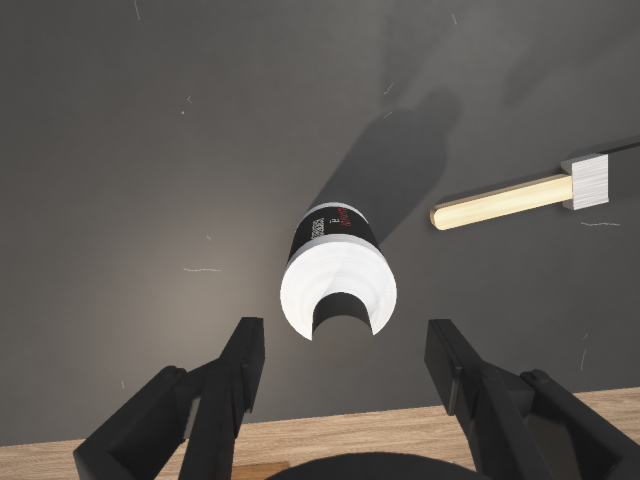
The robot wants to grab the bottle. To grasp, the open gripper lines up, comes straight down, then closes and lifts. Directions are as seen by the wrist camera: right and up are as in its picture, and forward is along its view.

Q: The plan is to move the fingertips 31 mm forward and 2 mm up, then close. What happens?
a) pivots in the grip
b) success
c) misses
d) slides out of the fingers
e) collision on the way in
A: b

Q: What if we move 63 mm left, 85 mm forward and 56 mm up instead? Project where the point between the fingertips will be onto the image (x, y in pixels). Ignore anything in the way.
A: (241, 217)

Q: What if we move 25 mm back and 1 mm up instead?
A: (350, 358)
